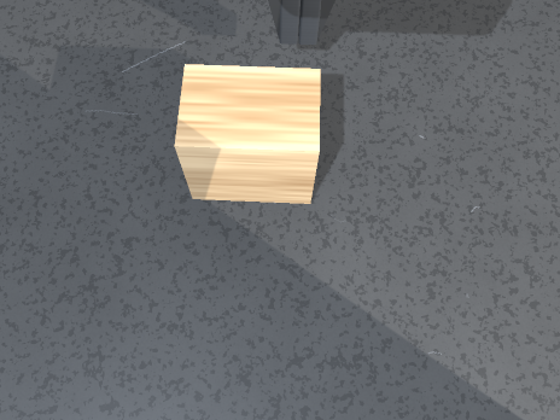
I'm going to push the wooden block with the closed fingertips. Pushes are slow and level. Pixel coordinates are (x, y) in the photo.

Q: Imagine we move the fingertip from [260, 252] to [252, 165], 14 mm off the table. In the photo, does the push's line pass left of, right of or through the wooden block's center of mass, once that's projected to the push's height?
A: Through it

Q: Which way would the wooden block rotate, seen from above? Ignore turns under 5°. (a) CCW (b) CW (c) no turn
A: c
